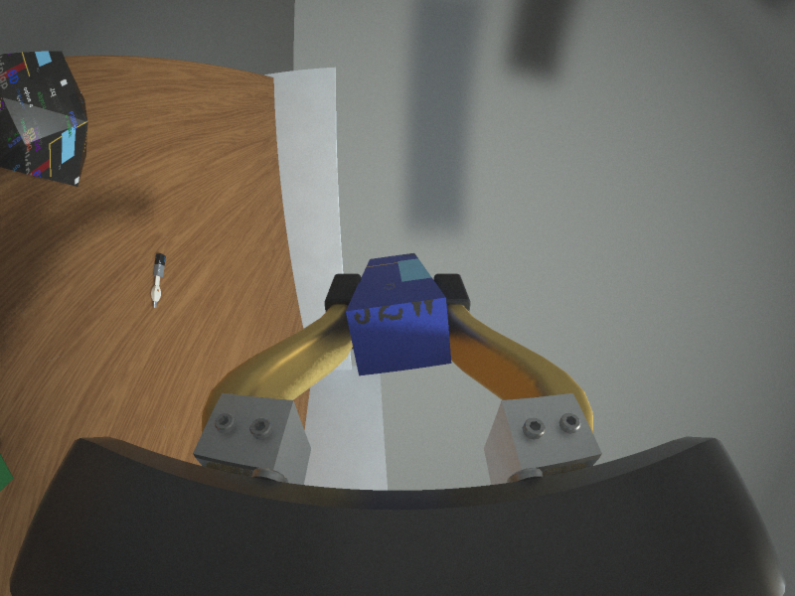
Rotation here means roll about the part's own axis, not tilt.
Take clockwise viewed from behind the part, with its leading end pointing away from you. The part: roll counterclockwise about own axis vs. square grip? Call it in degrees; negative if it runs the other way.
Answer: 8
